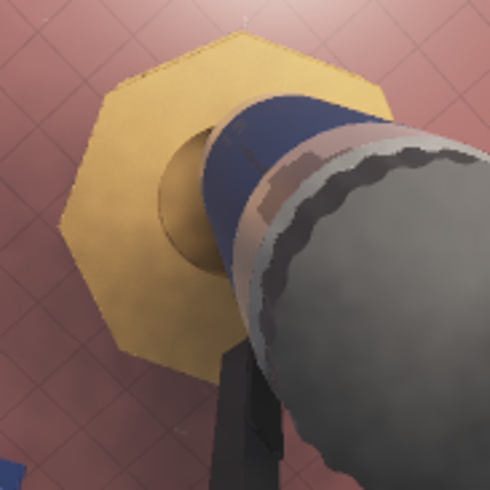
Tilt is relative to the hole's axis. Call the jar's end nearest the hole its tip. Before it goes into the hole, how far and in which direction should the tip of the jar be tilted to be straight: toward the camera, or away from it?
2° toward the camera

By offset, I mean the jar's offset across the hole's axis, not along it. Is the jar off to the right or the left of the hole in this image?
The right

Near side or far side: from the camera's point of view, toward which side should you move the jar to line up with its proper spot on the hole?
Far side

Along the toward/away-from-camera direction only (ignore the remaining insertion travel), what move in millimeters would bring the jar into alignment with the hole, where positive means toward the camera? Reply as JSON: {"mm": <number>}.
{"mm": -9.3}

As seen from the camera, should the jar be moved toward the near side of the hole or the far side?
far

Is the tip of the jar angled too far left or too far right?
Too far left
